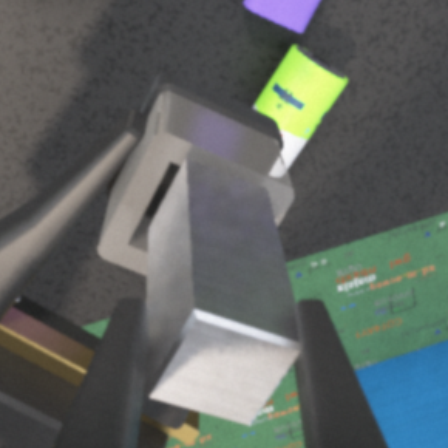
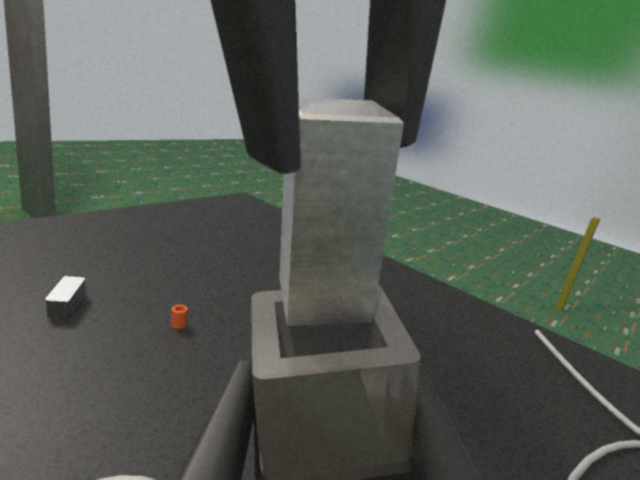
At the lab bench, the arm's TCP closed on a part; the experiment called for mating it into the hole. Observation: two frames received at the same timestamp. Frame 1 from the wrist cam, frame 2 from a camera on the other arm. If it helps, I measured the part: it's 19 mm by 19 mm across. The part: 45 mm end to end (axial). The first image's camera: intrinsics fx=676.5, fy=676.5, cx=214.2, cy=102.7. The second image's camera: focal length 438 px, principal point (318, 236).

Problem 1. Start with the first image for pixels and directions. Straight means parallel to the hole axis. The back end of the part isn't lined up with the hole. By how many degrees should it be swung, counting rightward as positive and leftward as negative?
-2°
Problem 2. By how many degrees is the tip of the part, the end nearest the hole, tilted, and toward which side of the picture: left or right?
2° to the left
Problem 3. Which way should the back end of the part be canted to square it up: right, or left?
It should be canted left.
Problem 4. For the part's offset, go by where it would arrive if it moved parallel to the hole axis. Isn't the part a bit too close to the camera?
Yes
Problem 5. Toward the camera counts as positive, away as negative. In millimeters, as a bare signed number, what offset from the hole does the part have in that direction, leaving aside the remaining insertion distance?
5.2
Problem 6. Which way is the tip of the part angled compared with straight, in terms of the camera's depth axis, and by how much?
Toward the camera, 6°
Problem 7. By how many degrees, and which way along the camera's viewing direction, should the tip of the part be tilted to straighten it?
6° away from the camera
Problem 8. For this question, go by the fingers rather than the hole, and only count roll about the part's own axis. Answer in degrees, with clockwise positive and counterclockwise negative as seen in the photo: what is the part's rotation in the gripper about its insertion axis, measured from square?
+26°
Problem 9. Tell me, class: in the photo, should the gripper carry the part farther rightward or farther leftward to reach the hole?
It should carry it farther leftward.
